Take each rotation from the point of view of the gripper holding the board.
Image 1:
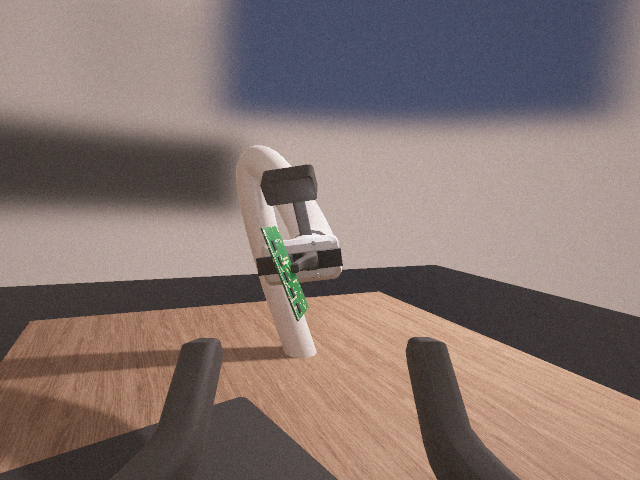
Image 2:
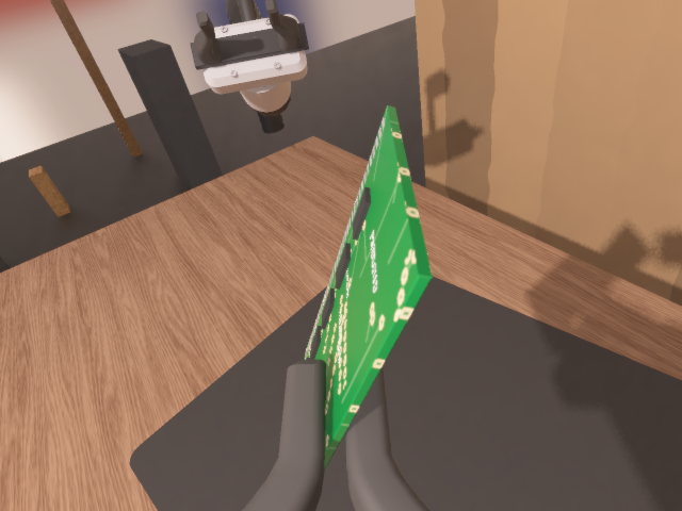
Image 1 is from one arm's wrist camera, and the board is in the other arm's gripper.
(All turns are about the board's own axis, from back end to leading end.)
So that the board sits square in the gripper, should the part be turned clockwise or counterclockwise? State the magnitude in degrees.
14° counterclockwise
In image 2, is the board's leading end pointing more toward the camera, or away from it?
Away
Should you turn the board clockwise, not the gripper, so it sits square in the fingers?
No
